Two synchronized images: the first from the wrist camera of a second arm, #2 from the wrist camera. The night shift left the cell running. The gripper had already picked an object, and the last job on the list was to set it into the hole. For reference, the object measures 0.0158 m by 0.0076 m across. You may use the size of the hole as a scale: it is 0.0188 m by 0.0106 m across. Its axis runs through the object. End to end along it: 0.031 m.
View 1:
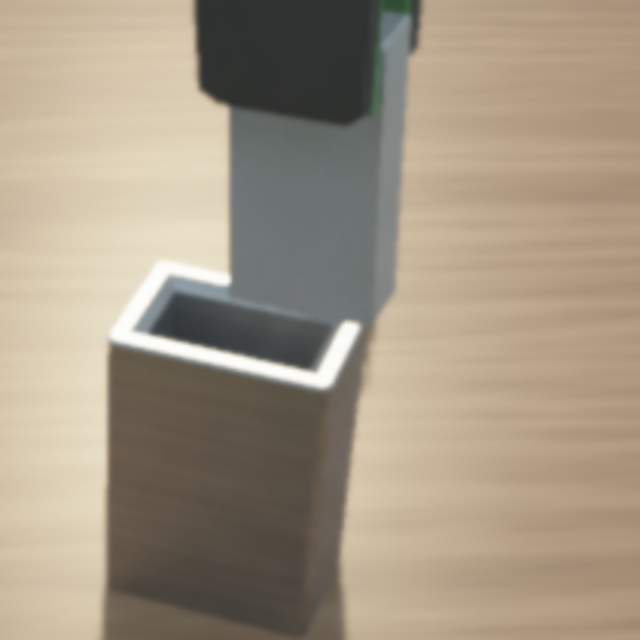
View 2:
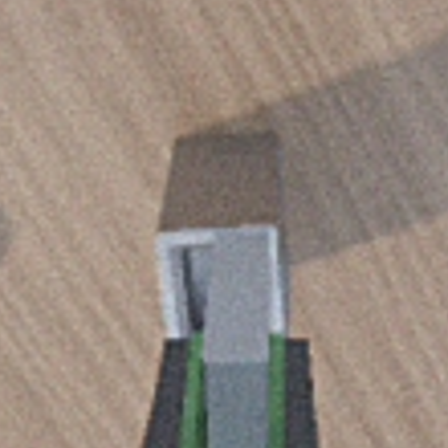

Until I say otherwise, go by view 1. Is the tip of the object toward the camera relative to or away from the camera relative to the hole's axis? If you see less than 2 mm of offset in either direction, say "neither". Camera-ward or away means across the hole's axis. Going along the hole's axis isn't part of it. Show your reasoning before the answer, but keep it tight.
View 1: tip at (312, 297), hole at (240, 321)
View 2: tip at (243, 279), hole at (223, 311)
Let g be the gap along the axis, d the offset away from view 1's camera, and s the offset to the right in view 1
s ≈ 7.5 mm
In view 1 it looks 3.0 mm out along the axis: 0.83 g + 0.55 d - 0.01 s = 3.0
In view 2 it looks 2.3 mm across the axis (right is positive): -0.92 d - 0.4 s = 2.3
Solving: g = 7.5 mm, d = -5.8 mm
=> toward
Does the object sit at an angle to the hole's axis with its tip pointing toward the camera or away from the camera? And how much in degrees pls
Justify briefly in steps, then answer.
Tip at (312, 297)
10 mm back along its center line: (314, 212)
If it were straight, that would be at (320, 214)
The difference has a component of 1.0 px away from the camera
At about 5.05 px/mm, that's 1.0 / 5.05 = 0.2 mm
Its back end leans asin(0.2 / 10) = 1° that way, so its tip points toward the camera
=> toward, 1°
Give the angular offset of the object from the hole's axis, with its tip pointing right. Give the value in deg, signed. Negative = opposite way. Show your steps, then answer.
Tip at (312, 297)
10 mm back along its center line: (314, 212)
If it were straight, that would be at (320, 214)
The difference has a component of 5.7 px left
At about 9.83 px/mm, that's 5.7 / 9.83 = 0.6 mm
Its back end leans asin(0.6 / 10) = 3° that way, so its tip points right
=> 3
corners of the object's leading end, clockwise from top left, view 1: (257, 268), (390, 295), (369, 327), (234, 299)
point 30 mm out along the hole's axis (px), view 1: (257, 69)
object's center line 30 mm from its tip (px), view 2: (236, 412)
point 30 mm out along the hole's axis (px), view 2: (213, 429)
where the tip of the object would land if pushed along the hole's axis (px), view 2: (244, 254)
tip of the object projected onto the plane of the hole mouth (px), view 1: (306, 356)
